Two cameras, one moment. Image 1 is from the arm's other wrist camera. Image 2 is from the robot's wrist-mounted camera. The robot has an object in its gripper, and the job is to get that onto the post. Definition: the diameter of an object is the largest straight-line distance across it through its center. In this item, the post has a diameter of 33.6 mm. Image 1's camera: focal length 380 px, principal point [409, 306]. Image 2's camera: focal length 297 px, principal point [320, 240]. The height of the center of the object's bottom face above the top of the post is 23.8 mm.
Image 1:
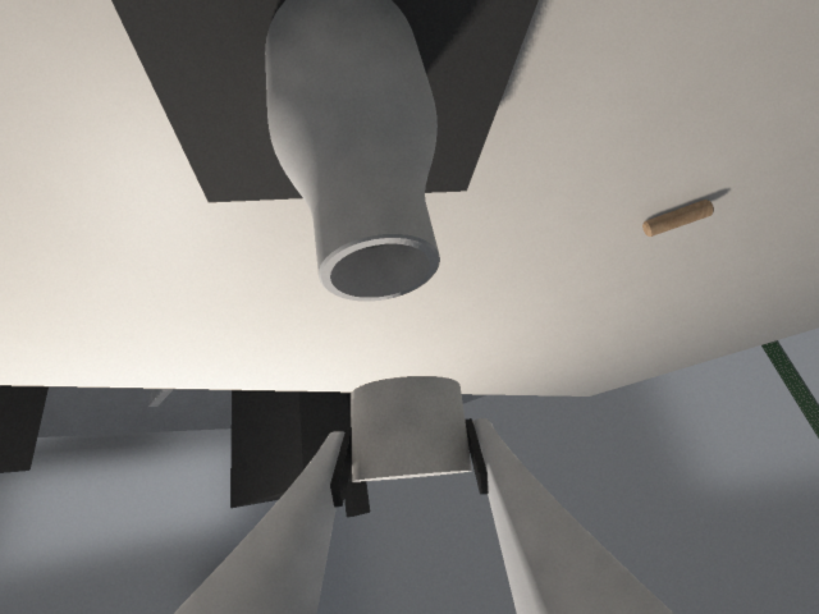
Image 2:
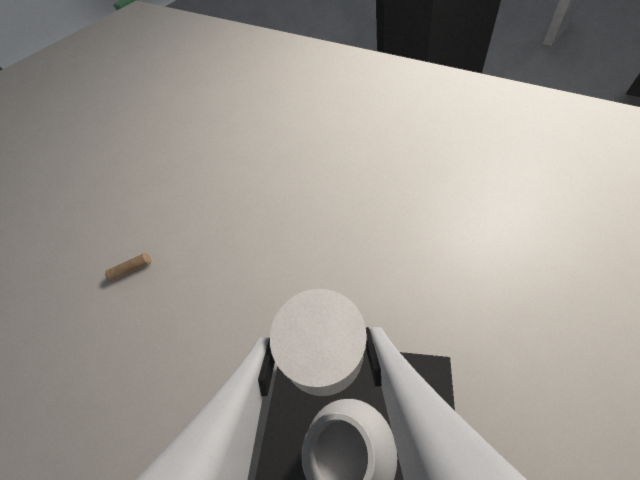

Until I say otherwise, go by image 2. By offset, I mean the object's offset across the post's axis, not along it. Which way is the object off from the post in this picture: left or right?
left
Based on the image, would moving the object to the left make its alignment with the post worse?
Yes
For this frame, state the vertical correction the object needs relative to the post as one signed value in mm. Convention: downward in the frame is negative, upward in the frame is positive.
-39.9 mm
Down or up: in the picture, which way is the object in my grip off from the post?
up
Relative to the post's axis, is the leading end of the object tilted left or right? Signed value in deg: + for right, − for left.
-6.0
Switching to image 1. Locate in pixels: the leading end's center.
[405, 390]
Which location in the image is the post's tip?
[381, 273]
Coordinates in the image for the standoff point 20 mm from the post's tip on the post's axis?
[393, 340]
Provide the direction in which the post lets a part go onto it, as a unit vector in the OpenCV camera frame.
[-0.18, -0.89, 0.42]
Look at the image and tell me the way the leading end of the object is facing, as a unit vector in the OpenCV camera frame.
[-0.08, -0.90, 0.43]
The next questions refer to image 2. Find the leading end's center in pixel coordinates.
[322, 350]
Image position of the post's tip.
[337, 454]
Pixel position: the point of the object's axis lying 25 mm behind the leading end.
[318, 335]
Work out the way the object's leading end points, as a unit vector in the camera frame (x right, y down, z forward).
[0.08, 0.55, 0.83]
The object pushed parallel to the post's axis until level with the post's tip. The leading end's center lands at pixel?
[330, 361]
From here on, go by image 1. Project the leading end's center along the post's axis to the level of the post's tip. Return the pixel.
[394, 327]
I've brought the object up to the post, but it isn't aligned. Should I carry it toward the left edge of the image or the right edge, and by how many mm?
The left edge, 1.2 mm
